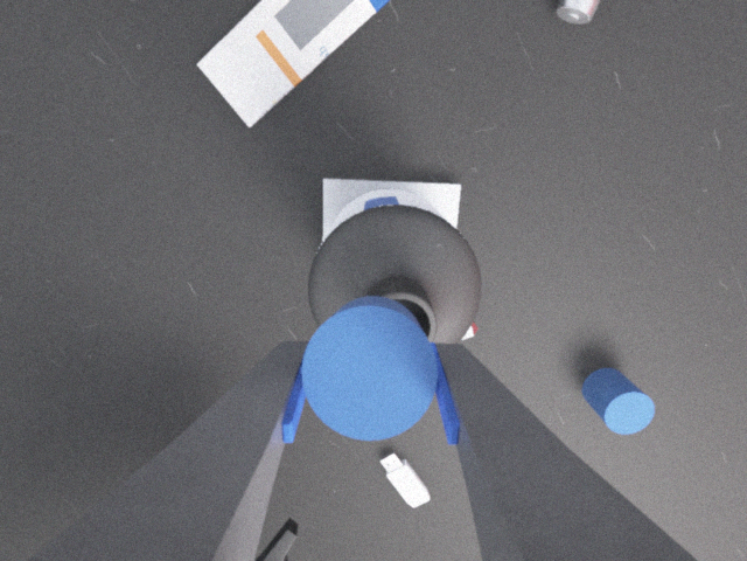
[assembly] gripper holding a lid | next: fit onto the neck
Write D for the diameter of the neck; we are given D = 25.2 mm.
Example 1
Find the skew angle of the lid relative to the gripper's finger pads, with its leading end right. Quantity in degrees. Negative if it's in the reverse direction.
1.8
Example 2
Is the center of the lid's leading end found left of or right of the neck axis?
left
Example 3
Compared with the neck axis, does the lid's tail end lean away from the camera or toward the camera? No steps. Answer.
toward
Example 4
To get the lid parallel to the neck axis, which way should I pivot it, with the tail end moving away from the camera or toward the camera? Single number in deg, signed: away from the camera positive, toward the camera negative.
15.4
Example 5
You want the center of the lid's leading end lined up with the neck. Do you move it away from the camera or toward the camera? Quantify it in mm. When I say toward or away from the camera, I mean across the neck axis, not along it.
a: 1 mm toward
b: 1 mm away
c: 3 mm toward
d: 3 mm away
b
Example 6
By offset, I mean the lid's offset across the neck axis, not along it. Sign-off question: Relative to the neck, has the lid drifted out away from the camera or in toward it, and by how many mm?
In toward the camera, 1 mm
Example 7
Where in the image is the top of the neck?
(399, 328)
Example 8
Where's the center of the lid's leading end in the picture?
(373, 347)
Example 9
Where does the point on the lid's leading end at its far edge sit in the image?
(376, 397)
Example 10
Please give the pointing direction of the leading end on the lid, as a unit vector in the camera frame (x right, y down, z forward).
[0.03, -0.03, 1.00]
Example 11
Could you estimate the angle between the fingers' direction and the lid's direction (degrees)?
15.4 degrees
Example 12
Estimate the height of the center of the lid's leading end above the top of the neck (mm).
16 mm
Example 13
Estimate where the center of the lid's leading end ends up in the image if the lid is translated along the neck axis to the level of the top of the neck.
(373, 326)
